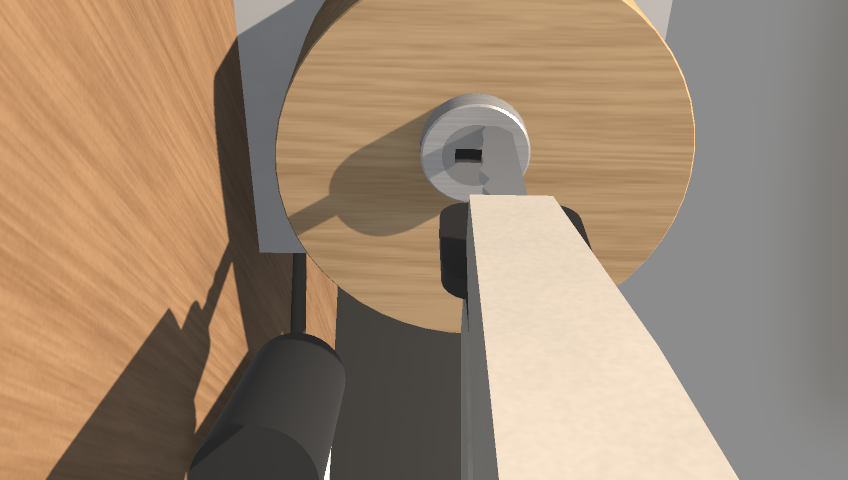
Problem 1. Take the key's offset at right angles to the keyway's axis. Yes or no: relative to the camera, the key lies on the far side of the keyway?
No
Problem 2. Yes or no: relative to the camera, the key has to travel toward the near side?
No
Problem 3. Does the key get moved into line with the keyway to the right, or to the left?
left
